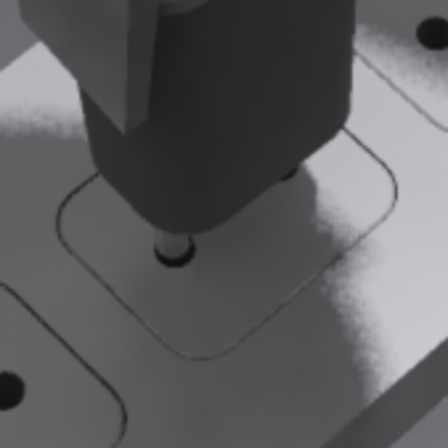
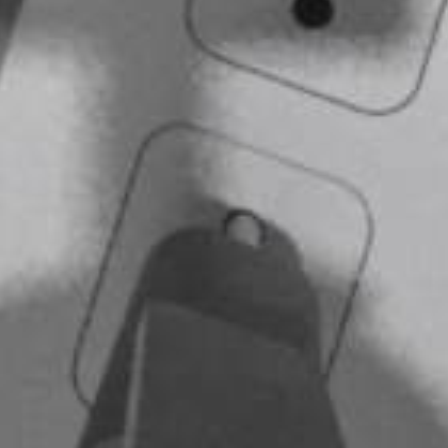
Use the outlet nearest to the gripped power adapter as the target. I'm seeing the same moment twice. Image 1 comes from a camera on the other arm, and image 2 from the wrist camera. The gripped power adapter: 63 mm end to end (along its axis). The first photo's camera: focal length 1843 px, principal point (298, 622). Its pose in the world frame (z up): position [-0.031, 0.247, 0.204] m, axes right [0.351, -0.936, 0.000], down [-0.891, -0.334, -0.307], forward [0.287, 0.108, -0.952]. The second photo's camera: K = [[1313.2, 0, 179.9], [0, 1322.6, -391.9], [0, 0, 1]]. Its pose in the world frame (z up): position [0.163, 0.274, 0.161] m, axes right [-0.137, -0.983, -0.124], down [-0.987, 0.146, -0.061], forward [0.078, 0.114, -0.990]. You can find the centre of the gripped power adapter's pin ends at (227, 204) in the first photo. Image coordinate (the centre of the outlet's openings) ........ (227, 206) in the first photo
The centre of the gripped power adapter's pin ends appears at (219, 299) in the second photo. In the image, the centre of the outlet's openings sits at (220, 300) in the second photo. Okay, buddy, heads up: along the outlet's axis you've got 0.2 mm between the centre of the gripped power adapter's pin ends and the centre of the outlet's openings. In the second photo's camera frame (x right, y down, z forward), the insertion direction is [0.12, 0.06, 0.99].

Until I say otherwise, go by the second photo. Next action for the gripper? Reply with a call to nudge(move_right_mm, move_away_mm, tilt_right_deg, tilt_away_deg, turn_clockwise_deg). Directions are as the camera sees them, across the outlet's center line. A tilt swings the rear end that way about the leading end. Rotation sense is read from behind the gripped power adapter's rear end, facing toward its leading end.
nudge(0.2, 0.2, 0, 0, -2)
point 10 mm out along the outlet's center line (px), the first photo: (224, 165)
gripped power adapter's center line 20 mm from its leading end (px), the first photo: (221, 119)
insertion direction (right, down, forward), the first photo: [0.00, 0.31, 0.95]
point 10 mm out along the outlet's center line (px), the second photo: (213, 337)
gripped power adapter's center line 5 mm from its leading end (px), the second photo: (215, 317)
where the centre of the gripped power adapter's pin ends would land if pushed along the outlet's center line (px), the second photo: (219, 298)
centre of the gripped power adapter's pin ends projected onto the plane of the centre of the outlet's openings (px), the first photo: (227, 204)
